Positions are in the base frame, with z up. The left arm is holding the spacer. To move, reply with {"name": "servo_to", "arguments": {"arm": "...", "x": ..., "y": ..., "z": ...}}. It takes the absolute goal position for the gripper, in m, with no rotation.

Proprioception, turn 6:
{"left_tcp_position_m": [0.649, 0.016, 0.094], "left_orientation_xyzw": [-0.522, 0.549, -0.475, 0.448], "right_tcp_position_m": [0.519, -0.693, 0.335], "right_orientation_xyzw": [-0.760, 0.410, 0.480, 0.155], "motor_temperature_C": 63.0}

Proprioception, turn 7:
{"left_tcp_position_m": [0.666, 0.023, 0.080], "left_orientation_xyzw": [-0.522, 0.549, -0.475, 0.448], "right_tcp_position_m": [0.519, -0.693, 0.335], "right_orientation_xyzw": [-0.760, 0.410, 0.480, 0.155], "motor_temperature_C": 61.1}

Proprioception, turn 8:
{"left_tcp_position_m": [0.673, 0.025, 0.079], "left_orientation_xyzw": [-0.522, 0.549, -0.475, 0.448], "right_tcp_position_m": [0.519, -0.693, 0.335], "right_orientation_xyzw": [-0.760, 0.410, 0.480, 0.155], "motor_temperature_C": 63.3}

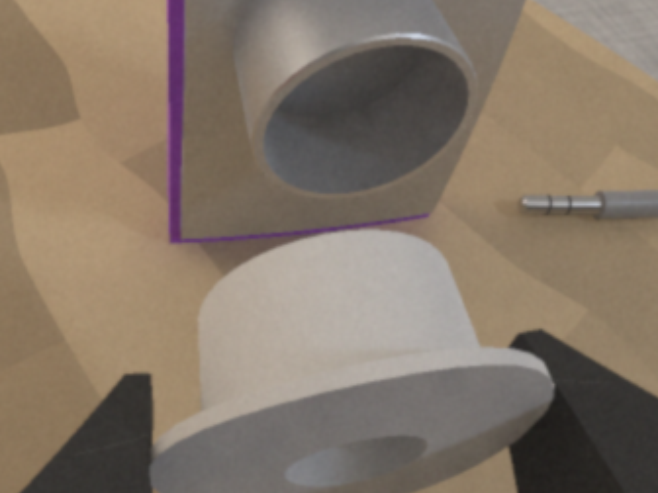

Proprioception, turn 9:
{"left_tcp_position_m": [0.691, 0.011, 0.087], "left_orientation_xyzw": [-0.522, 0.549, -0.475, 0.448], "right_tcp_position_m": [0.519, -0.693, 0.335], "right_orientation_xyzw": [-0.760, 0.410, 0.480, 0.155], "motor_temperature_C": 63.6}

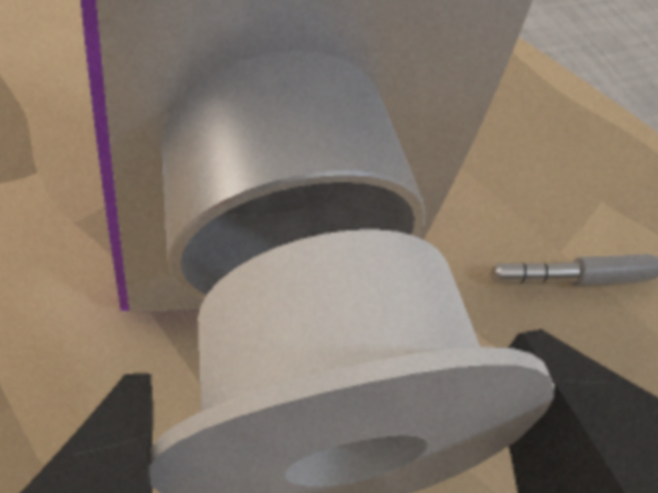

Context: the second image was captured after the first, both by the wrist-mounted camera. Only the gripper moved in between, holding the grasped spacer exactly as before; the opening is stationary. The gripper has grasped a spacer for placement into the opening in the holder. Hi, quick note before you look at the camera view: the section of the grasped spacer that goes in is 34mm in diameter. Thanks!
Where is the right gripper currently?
[0.519, -0.693, 0.335]
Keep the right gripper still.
{"name": "servo_to", "arguments": {"arm": "right", "x": 0.519, "y": -0.693, "z": 0.335}}
